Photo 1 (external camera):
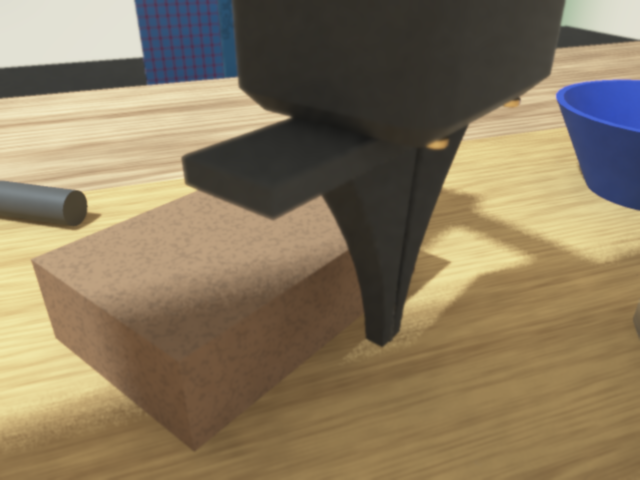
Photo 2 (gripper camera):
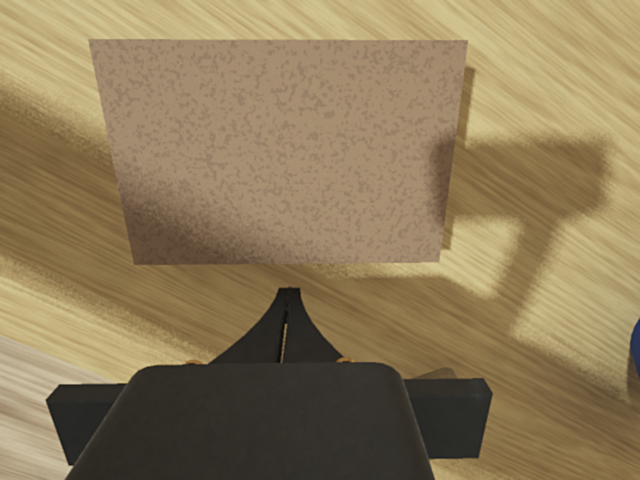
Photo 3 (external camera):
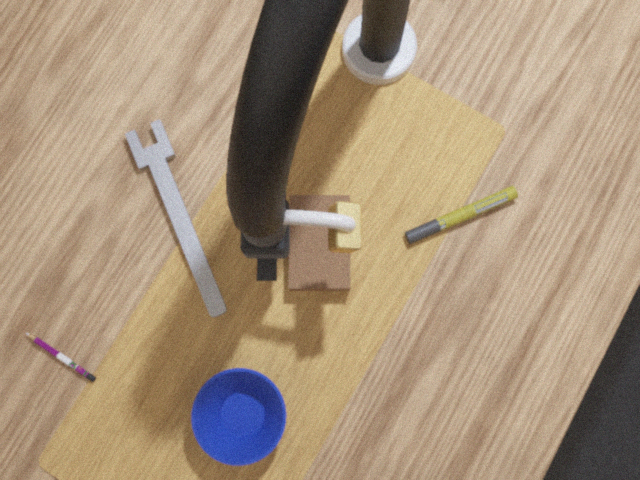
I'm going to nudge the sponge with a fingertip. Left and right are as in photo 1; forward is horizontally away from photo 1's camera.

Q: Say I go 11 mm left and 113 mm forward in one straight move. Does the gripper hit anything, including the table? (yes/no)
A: yes
